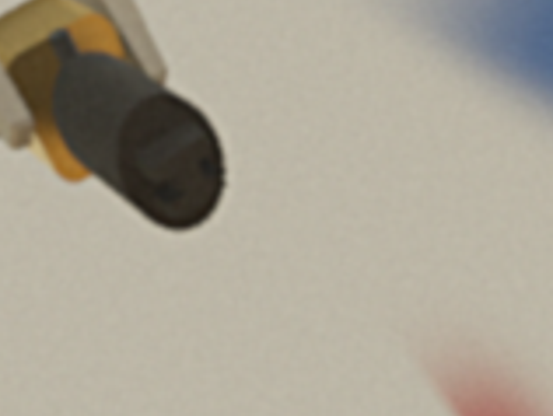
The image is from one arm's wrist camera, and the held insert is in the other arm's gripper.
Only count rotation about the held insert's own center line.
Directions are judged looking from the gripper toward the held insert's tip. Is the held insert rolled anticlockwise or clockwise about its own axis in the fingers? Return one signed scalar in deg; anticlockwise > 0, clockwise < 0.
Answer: -12
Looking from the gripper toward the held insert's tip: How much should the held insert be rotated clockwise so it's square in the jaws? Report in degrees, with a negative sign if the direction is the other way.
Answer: -12
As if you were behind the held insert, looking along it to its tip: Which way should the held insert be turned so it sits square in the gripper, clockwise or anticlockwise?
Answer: Anticlockwise
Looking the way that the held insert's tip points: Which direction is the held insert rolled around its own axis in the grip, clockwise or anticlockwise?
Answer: Clockwise
